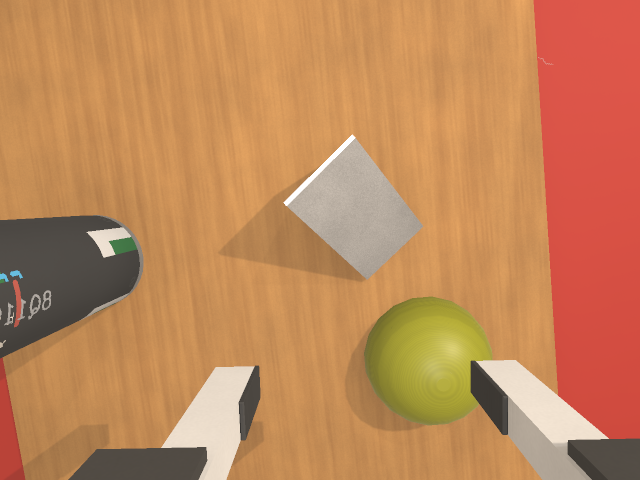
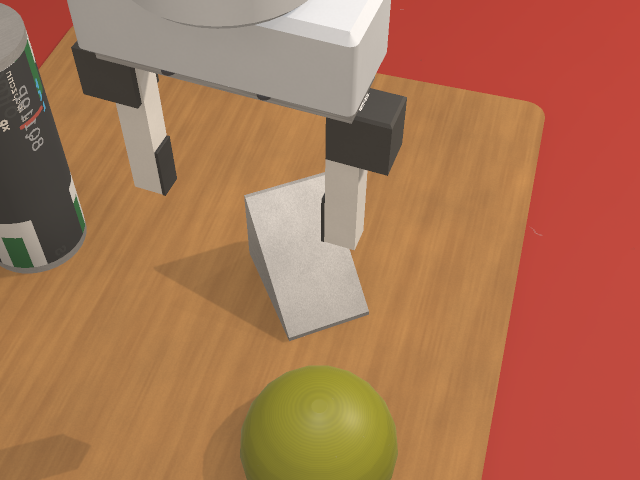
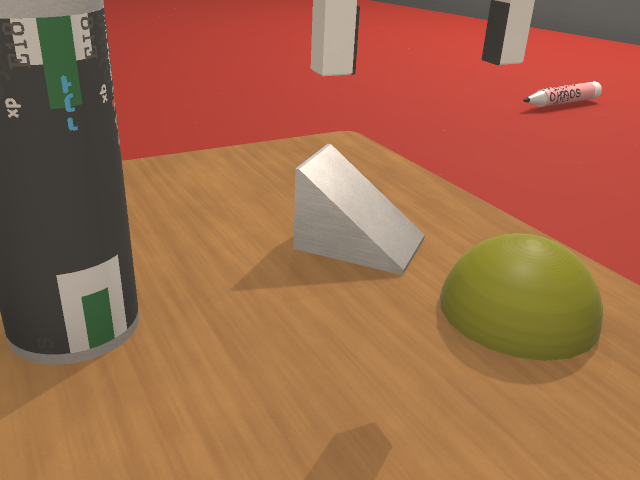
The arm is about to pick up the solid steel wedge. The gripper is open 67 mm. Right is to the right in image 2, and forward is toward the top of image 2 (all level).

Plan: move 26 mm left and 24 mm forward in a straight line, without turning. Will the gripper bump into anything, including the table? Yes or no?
No
